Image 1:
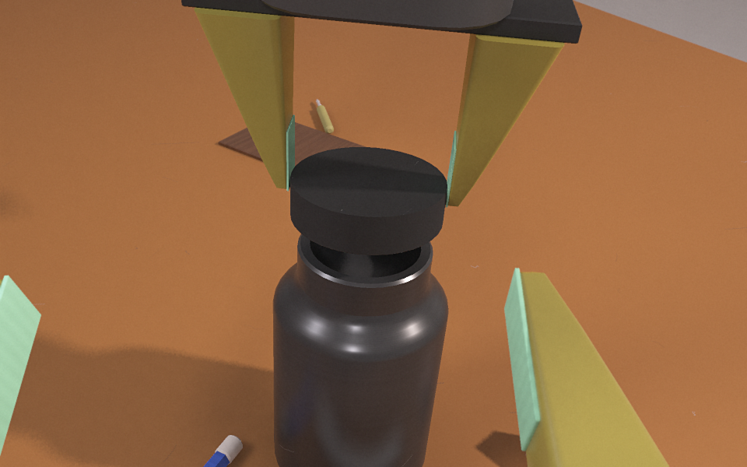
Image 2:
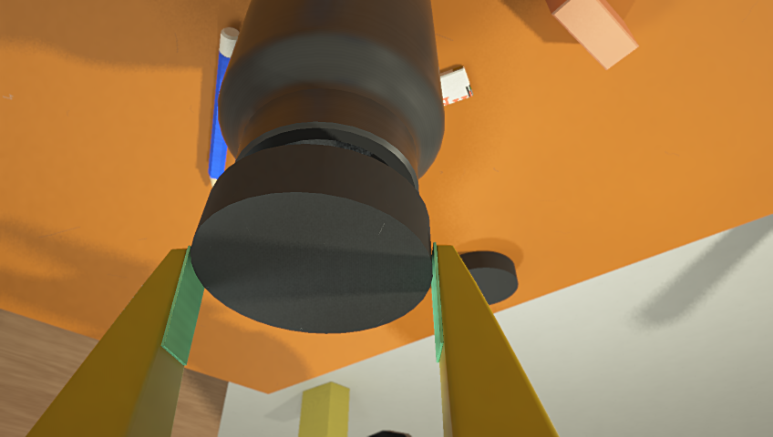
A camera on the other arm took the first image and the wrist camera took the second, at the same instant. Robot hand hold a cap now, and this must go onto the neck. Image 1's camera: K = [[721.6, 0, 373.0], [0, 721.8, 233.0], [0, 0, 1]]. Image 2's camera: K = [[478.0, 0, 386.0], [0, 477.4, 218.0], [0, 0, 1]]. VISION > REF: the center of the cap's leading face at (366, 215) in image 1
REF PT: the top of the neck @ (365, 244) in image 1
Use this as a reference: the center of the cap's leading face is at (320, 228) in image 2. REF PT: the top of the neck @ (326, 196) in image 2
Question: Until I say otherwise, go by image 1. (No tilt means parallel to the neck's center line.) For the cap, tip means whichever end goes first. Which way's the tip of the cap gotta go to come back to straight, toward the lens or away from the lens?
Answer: Away
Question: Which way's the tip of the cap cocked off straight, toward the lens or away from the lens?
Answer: Toward
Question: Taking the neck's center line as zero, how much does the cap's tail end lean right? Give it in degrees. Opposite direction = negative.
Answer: -0.8
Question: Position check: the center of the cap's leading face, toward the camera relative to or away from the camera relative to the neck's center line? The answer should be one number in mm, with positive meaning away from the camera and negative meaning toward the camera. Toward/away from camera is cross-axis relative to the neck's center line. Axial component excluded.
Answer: 1
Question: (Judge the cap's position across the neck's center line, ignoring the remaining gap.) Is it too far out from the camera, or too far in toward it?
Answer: Too far out from the camera, 1 mm.
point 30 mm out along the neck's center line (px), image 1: (371, 171)
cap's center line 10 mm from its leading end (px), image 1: (368, 190)
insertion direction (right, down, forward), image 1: [-0.07, 0.83, 0.55]
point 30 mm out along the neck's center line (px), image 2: (316, 295)
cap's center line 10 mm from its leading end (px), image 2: (316, 260)
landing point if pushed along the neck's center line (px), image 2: (324, 193)
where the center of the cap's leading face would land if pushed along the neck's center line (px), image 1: (364, 241)
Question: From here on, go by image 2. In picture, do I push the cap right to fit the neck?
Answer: Yes
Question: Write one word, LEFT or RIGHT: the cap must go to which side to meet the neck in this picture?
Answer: RIGHT
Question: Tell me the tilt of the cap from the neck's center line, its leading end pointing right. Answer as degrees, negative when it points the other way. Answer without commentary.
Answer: 1.4
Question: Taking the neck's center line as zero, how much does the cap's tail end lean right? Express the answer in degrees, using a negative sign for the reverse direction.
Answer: -1.4
